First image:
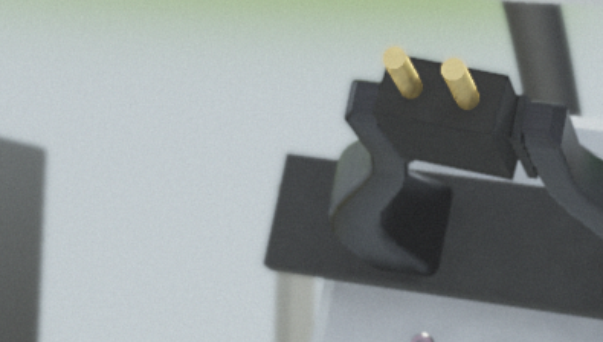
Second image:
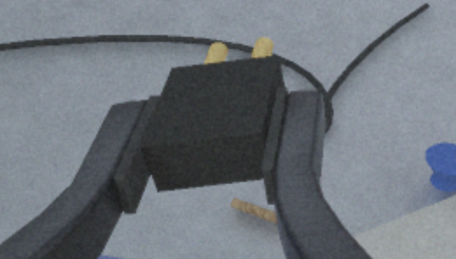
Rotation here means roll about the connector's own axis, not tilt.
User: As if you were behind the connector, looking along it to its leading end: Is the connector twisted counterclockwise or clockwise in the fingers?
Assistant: counterclockwise
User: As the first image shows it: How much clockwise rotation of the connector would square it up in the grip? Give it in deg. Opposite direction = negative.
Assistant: -4
